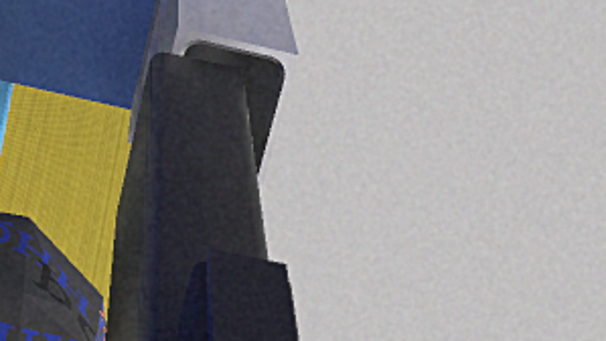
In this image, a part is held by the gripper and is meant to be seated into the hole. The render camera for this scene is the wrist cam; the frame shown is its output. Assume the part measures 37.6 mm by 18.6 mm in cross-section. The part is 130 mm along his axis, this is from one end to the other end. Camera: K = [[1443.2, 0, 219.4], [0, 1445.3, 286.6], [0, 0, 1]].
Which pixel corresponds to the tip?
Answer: (178, 149)
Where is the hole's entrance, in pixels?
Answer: (212, 144)
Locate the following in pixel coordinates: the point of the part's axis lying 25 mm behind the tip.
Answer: (179, 199)
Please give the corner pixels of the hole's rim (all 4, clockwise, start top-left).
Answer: (187, 41), (283, 64), (235, 240), (143, 220)
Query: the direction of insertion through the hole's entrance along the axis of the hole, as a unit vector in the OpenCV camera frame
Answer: [-0.02, -0.43, 0.90]
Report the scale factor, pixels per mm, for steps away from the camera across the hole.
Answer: 4.8
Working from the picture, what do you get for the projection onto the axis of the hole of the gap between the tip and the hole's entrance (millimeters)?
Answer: 0
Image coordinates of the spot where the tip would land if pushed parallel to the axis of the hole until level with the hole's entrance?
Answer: (178, 148)
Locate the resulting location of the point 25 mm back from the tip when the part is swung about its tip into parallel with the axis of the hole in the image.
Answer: (178, 197)
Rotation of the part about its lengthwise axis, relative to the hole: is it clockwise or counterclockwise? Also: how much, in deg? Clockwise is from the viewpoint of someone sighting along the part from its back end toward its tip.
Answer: 1° counterclockwise
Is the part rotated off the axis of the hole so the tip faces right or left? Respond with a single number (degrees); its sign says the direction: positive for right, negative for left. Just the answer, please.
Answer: 0
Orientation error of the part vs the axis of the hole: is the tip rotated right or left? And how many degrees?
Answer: 0°
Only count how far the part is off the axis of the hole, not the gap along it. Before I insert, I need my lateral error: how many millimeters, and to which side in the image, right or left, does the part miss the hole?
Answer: 7 mm, left
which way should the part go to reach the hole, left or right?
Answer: right
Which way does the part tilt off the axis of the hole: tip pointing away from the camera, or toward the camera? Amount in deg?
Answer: 1° toward
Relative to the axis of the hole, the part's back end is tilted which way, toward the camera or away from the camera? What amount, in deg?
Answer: 1° away
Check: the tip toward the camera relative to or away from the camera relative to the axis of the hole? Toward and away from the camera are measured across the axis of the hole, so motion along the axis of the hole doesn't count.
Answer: away
